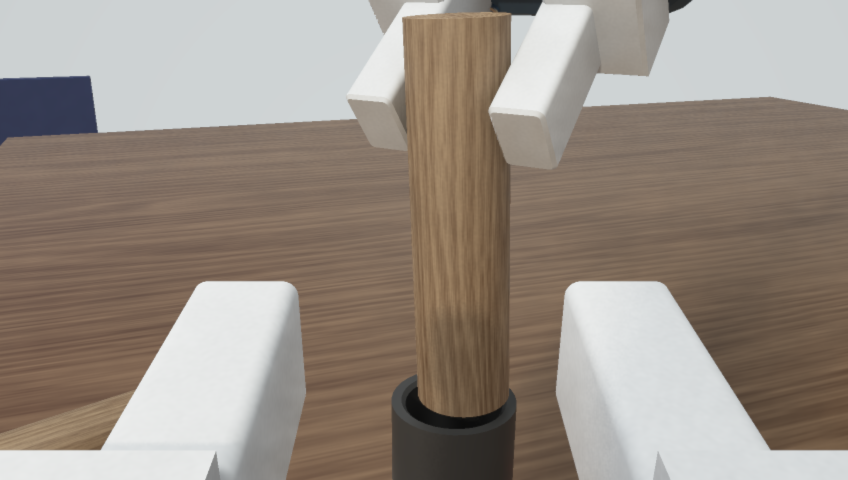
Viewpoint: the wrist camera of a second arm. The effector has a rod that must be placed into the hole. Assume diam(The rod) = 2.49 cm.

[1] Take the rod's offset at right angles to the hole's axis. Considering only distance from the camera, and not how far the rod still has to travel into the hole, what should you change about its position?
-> Move it farther from the camera
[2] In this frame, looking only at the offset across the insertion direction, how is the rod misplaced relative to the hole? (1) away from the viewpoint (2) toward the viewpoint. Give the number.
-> 2
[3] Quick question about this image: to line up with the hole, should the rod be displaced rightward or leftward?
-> It should be displaced leftward.
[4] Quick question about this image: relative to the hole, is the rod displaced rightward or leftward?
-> It's displaced rightward.
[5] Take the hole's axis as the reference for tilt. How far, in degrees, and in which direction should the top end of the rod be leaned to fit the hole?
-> 2° to the right
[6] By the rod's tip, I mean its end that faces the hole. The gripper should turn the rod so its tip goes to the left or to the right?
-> So the tip goes to the left.
